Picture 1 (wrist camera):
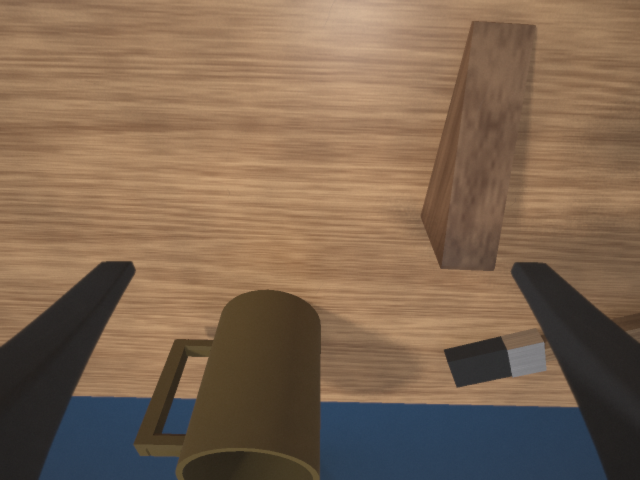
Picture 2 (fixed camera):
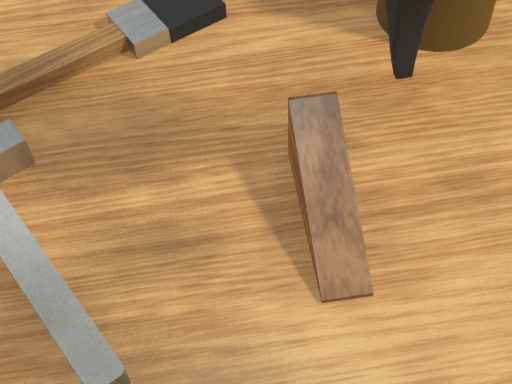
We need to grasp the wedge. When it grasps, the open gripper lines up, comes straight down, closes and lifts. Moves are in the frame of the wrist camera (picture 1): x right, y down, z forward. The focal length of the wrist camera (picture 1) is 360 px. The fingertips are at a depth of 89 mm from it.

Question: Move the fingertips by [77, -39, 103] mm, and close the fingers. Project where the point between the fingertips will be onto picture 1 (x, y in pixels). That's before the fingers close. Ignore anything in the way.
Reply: [465, 178]

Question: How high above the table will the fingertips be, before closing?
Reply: 8 mm

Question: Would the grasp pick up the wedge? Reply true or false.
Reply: true

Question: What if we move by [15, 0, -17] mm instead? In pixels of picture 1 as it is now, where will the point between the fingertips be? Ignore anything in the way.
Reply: [400, 272]

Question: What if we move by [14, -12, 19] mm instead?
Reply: [369, 223]

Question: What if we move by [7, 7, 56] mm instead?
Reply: [337, 272]

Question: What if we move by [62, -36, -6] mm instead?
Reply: [594, 113]
